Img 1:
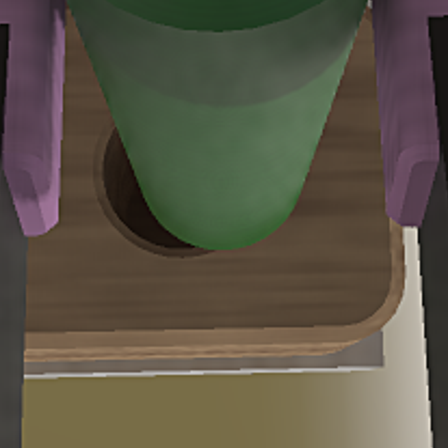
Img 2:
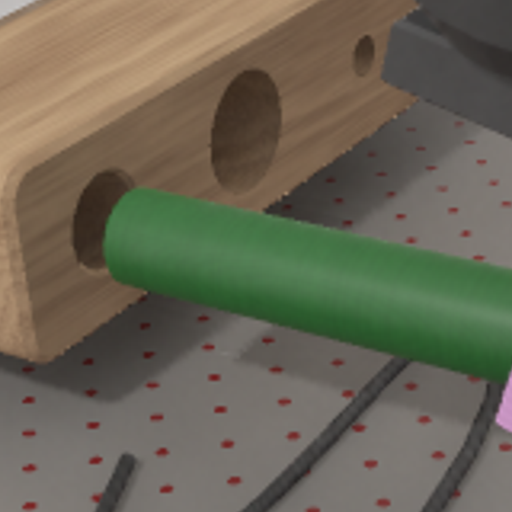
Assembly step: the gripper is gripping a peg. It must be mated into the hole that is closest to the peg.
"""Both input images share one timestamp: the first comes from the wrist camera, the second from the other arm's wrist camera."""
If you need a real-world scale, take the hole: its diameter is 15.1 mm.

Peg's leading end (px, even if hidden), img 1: x=221, y=167
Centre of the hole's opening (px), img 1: x=181, y=167
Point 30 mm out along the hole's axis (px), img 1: x=171, y=113
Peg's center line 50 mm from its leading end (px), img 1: x=219, y=54
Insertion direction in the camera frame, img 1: [-0.01, 0.31, 0.95]
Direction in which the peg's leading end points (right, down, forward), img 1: [-0.01, 0.31, 0.95]
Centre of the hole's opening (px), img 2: x=107, y=222
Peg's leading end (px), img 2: x=129, y=235
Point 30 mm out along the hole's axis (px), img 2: x=269, y=261
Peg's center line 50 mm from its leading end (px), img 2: x=424, y=306
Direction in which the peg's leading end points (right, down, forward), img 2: [-0.81, -0.27, 0.52]
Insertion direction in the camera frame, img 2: [-0.81, -0.27, 0.52]
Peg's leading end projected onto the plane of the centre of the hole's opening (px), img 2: x=90, y=225
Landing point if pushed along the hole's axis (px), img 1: x=221, y=178

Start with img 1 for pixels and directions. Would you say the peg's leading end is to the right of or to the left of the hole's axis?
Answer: Right

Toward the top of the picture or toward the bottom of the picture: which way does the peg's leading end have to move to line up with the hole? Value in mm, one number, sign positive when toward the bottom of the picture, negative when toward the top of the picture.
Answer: -1.1

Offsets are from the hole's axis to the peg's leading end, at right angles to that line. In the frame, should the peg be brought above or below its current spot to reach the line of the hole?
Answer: Above

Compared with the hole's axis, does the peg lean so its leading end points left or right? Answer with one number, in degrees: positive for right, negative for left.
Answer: 0

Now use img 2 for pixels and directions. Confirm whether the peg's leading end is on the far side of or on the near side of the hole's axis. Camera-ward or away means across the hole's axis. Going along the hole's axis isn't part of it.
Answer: Near side

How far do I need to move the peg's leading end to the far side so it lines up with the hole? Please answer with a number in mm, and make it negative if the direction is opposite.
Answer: +3.8
